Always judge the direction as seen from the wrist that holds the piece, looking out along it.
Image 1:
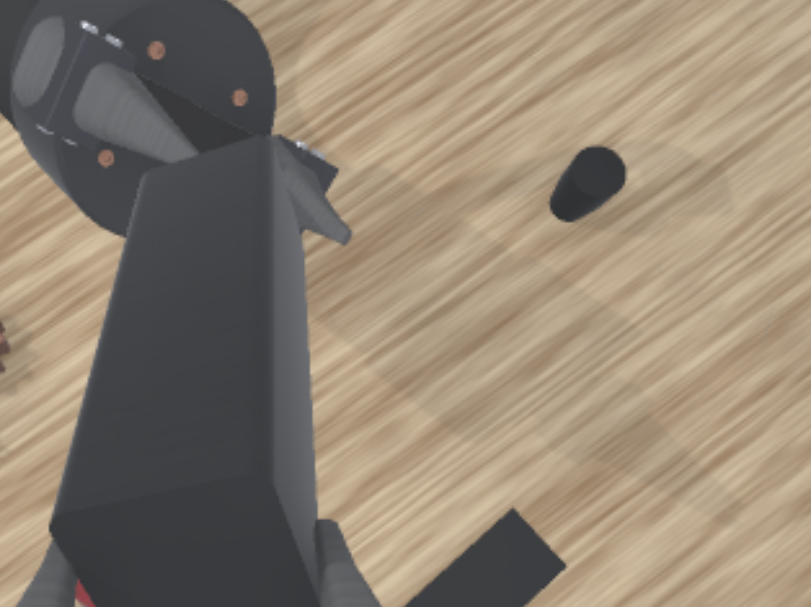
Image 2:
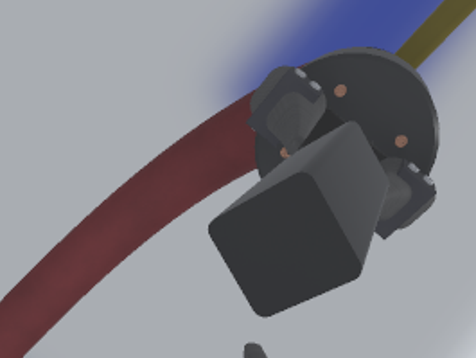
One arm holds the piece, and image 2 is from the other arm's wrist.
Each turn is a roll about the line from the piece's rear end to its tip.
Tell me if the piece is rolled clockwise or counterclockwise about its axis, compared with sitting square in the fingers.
counterclockwise

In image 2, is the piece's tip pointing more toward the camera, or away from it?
toward
